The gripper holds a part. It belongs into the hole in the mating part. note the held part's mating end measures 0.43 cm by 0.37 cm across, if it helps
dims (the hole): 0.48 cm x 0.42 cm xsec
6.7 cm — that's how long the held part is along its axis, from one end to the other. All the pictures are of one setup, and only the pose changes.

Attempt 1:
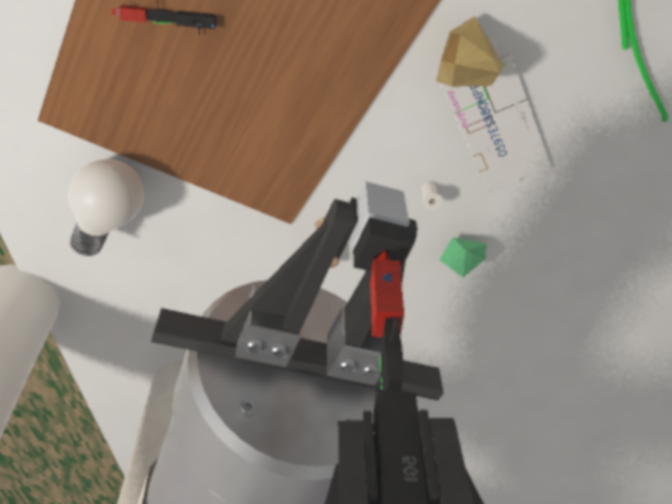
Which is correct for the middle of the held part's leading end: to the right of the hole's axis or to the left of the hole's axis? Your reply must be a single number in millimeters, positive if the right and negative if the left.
0
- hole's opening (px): (383, 256)
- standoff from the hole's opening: 0 mm

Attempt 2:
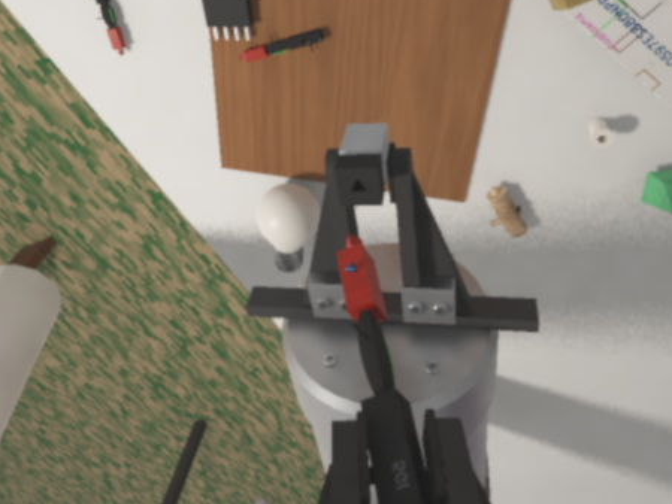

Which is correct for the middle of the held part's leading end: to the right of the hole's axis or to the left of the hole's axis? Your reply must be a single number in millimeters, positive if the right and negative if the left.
1
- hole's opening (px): (358, 187)
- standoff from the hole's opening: 15 mm

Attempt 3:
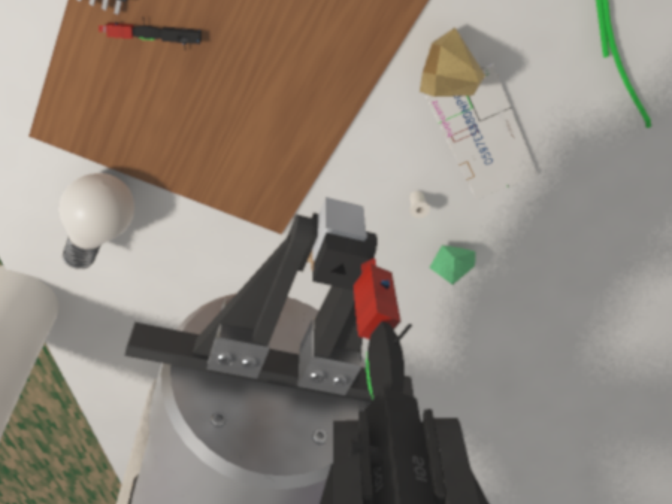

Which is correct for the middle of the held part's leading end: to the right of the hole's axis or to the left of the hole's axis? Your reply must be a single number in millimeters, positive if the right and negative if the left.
8
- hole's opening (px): (340, 270)
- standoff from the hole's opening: 2 mm
